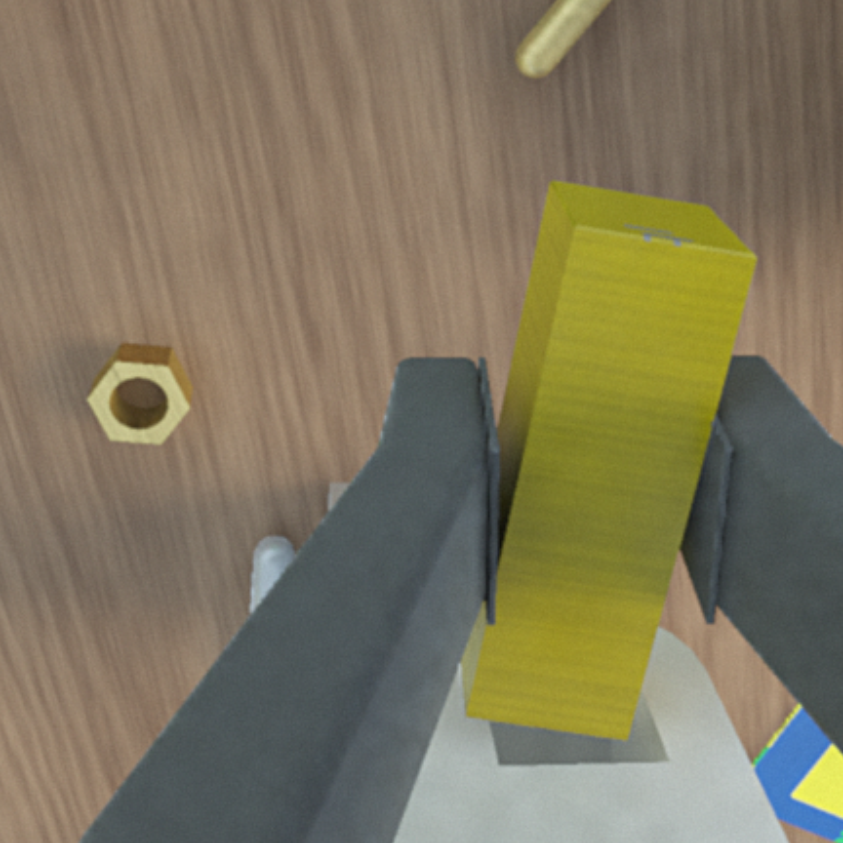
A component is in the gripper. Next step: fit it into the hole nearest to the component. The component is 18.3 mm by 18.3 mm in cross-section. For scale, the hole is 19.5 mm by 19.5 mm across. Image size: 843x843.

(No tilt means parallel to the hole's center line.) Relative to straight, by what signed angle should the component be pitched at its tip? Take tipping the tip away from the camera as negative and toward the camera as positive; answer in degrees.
-5°

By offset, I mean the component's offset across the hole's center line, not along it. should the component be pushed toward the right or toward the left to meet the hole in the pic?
toward the right

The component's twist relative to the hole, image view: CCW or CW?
CW

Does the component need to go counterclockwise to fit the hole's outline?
Yes

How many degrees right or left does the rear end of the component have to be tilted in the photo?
6° left.
